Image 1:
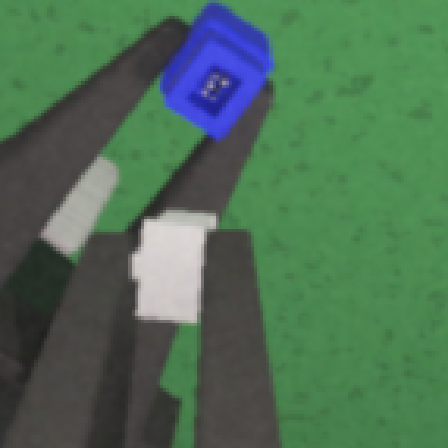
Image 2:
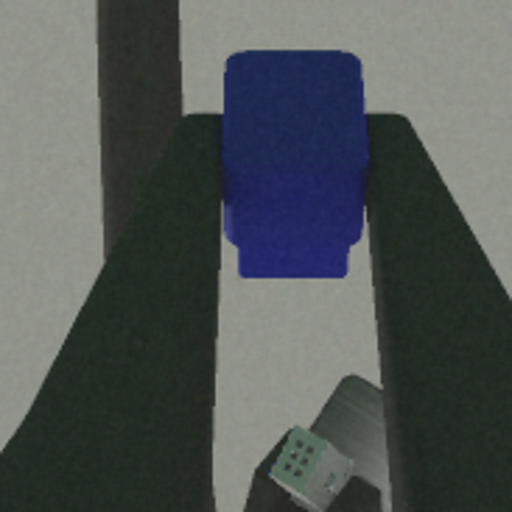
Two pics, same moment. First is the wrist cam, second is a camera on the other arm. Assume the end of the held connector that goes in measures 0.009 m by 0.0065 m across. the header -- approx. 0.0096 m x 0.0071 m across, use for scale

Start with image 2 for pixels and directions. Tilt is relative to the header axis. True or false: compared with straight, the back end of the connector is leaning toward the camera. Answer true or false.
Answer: false
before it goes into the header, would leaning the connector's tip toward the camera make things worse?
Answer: yes
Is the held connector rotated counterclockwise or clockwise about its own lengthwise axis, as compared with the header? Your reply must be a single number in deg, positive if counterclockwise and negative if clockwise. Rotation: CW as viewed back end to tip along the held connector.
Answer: 32
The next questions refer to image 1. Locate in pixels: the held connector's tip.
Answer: [189, 247]
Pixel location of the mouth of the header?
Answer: [214, 90]
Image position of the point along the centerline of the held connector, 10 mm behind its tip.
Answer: [179, 259]
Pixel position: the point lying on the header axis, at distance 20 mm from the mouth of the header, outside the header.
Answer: [211, 130]
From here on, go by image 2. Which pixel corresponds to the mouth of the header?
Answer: [291, 227]
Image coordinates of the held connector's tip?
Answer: [298, 458]
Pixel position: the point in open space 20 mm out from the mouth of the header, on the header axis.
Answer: [290, 313]
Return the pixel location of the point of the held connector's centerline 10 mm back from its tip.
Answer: [313, 472]
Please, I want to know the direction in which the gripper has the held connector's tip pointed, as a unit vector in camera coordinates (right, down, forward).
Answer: [-0.26, -0.54, -0.80]
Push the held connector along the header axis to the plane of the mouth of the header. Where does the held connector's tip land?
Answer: [305, 231]
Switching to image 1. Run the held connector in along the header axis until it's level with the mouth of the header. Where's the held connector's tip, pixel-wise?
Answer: [205, 88]
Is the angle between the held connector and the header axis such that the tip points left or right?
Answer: Right
